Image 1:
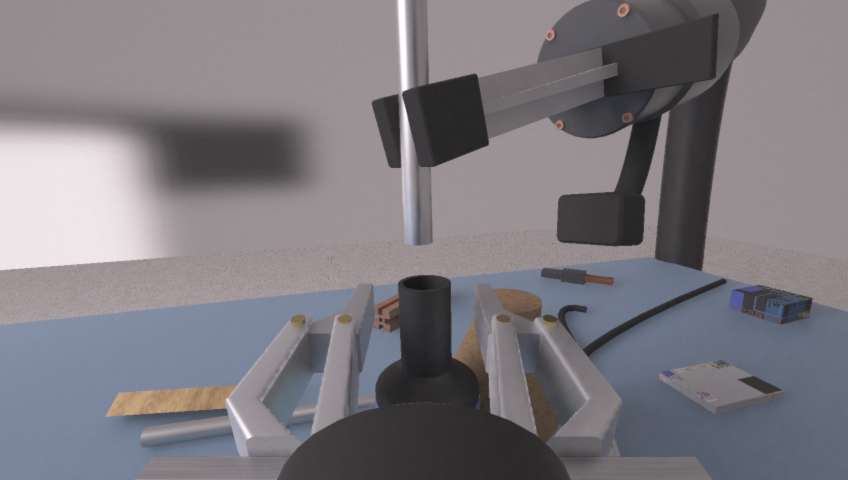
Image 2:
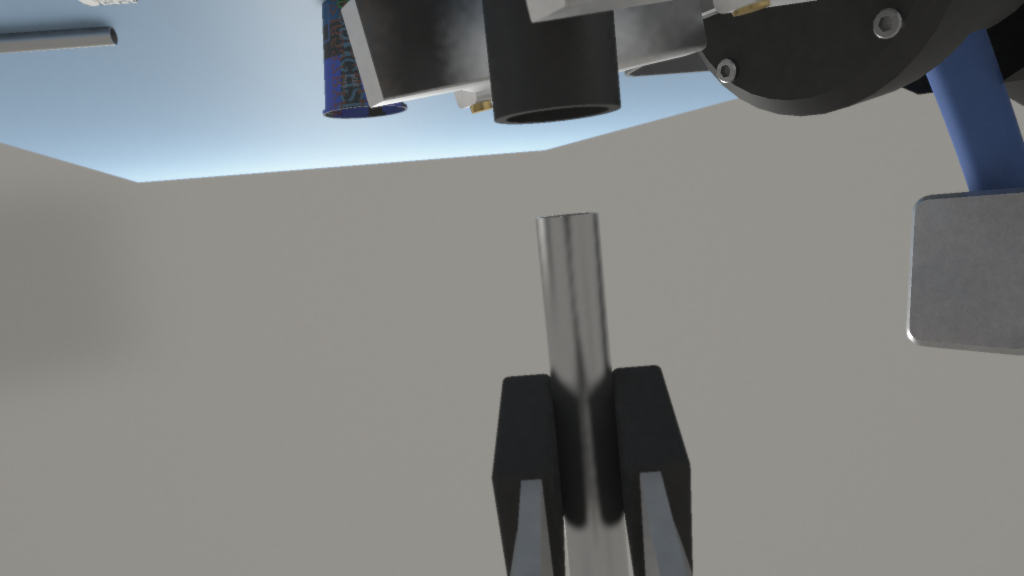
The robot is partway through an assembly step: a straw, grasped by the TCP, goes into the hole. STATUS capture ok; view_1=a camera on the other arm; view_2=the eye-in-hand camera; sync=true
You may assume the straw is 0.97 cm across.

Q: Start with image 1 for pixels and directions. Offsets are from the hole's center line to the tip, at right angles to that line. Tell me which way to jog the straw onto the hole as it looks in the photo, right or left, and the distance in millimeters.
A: Right, 1.6 millimeters

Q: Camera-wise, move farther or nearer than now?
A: Farther

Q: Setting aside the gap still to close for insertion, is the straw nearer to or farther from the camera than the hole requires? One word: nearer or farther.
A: nearer

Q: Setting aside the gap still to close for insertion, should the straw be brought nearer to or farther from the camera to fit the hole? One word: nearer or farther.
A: farther
